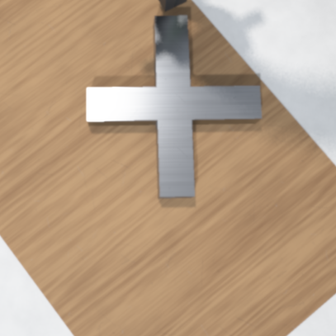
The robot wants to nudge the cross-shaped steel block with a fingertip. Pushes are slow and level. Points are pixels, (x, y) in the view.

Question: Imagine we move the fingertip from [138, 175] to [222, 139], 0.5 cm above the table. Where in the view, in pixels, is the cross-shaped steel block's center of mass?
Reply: [172, 106]

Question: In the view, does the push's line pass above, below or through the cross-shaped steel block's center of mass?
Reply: Below it

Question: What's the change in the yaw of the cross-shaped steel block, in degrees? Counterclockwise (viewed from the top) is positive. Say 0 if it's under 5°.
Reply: 47
